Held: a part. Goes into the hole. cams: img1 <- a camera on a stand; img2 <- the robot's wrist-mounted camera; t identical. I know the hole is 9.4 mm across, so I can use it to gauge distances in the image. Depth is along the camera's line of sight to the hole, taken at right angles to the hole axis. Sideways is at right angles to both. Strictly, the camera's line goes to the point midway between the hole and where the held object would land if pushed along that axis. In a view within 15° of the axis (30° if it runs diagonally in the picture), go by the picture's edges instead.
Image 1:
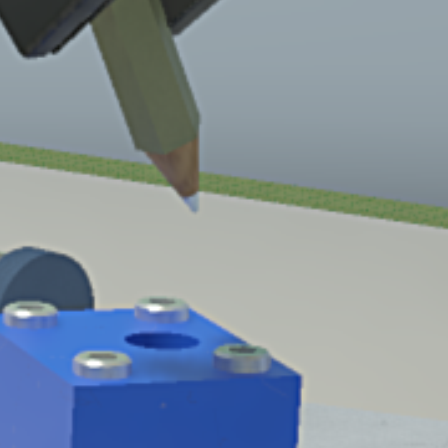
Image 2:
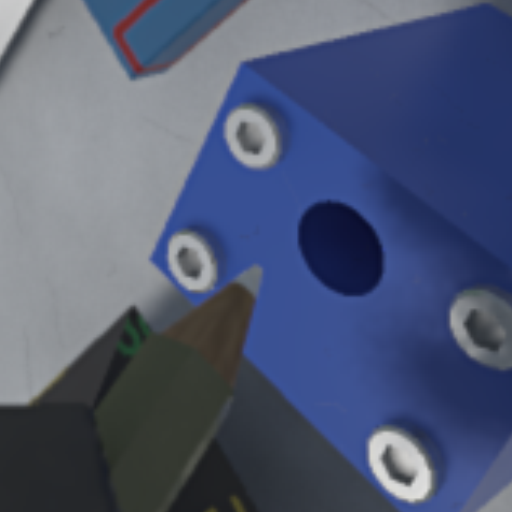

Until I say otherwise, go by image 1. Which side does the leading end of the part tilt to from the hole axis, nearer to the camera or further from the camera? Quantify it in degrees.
24 degrees further
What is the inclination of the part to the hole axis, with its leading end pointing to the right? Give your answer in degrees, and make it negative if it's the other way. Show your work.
Leading end at x=195, y=210
20 mm back along its center line: x=148, y=79
If it were straight, that would be at x=205, y=48
The difference has a component of 54.1 px to the left
At about 8.44 px/mm, that's 54.1 / 8.44 = 6.4 mm
Its rear end leans asin(6.4 / 20) = 19° that way, so its leading end points to the right
Answer: +19
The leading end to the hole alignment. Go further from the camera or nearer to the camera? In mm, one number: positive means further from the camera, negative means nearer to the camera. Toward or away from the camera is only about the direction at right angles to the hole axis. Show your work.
Image 1: leading end at x=195, y=210, hole at x=161, y=340
Image 2: leading end at x=258, y=268, hole at x=339, y=248
Let g be the gap along the axis, d the offset away from image 1's camera, and s the offset to the right in image 1
s ≈ 3.2 mm
In image 1 it looks 16.2 mm out along the axis: 0.97 g + 0.23 d = 16.2
In image 2 it looks -1.2 mm across the axis (down is positive): -1.0 d - 0.1 s = -1.2
Solving: g = 16.5 mm, d = 0.9 mm
Answer: -0.9
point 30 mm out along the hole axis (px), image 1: x=174, y=101
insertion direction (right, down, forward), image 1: [0.00, 0.96, 0.28]
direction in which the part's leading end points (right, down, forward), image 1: [0.40, 0.74, 0.54]
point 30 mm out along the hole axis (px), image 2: x=144, y=337
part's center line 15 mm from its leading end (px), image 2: x=169, y=401
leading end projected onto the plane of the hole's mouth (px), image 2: x=356, y=225
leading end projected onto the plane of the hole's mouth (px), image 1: x=188, y=340
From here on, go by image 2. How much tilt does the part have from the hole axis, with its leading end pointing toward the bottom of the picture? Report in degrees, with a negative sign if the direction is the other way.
-25
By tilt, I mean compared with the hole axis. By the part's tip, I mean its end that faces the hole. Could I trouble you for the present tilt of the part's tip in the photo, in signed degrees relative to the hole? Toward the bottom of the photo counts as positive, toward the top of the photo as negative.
-25°
